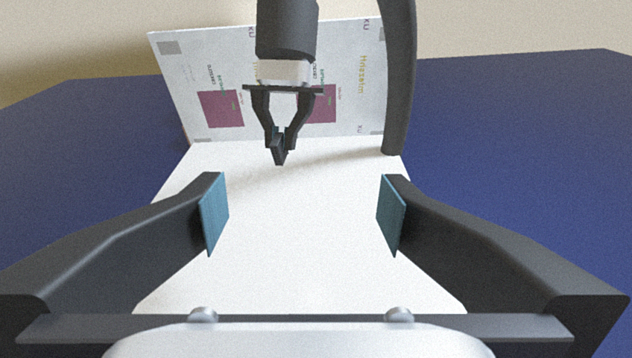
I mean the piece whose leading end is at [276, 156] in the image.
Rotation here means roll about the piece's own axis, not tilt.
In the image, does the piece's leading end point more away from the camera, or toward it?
Toward
